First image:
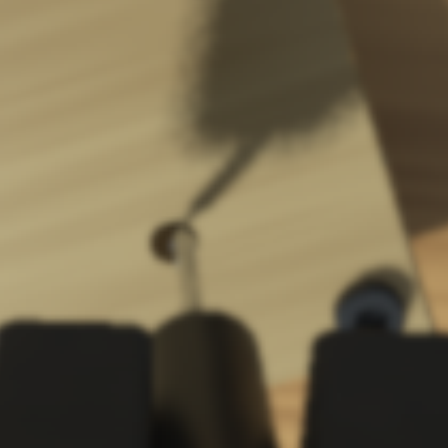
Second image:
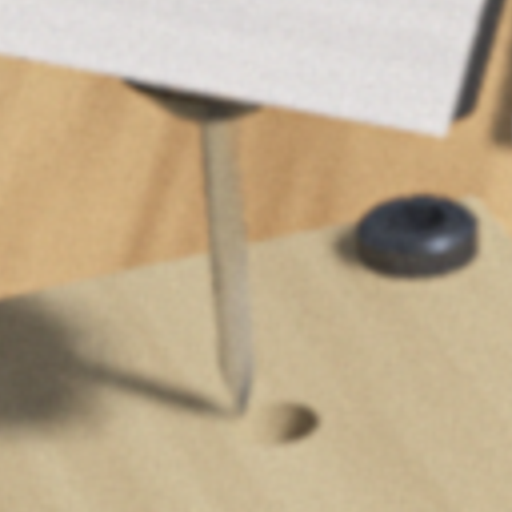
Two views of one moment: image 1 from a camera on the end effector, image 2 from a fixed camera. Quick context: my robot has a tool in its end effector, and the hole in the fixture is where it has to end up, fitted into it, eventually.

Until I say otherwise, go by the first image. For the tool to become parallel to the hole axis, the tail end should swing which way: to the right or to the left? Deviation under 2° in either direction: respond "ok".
ok
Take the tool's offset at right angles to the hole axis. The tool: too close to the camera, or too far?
Too close
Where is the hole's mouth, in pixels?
(174, 242)
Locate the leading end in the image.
(181, 226)
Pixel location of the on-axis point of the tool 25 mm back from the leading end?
(207, 404)
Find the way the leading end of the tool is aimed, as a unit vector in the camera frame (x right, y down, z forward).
[-0.09, -0.41, 0.91]
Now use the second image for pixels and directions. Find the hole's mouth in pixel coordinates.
(275, 423)
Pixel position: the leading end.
(241, 417)
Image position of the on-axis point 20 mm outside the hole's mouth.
(248, 55)
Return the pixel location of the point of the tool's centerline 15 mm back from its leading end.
(219, 145)
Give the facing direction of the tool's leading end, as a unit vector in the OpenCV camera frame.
[0.09, 0.84, 0.54]
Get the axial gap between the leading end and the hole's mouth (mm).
0 mm
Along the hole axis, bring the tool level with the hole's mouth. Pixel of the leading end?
(241, 419)
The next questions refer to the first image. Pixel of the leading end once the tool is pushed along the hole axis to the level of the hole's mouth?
(181, 225)
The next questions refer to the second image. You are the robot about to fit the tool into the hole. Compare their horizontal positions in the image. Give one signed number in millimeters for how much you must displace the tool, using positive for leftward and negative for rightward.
-2 mm
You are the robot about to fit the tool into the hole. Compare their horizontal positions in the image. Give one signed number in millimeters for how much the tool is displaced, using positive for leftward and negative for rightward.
+2 mm
